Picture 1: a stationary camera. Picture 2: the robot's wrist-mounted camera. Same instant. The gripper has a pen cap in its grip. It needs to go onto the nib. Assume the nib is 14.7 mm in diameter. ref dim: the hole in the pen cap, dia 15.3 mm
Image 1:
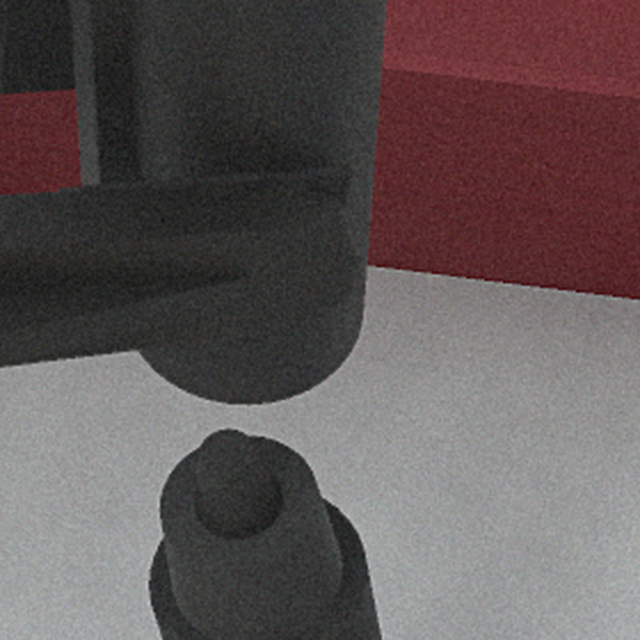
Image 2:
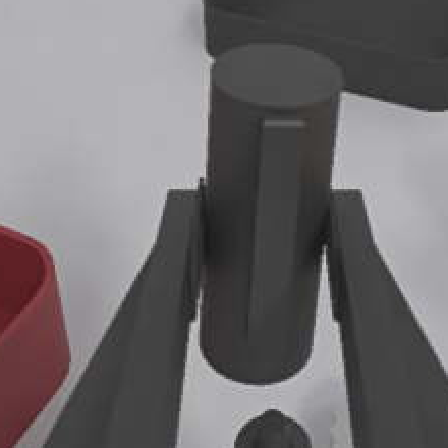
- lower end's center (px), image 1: [244, 306]
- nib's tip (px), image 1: [226, 451]
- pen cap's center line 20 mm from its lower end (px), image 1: [246, 150]
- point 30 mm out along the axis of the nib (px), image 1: [168, 226]
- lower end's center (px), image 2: [255, 341]
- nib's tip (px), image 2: [272, 421]
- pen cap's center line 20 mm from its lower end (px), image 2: [263, 242]
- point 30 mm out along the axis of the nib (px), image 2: [273, 297]
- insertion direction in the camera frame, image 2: [0.00, 0.85, 0.53]
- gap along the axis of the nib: 14.8 mm
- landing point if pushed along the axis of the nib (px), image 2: [256, 398]
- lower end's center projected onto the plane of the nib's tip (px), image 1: [268, 411]
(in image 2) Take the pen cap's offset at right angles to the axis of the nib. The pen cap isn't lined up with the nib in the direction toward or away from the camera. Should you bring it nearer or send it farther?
Nearer
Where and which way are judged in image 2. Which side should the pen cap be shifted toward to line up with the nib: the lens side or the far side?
the lens side
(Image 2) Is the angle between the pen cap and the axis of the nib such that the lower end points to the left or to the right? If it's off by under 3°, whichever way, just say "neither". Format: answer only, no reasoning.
left
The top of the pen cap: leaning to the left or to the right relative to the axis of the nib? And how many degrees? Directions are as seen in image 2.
4° right
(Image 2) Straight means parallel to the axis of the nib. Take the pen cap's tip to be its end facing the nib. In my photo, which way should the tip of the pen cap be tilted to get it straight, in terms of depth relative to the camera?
Away from the camera
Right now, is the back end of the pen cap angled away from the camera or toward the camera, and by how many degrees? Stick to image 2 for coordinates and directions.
Away from the camera, 7 degrees
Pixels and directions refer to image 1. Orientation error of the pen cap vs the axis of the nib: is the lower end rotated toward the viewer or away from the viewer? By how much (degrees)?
4° away
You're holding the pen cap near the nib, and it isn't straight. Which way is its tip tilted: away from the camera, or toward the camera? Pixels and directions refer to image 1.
away
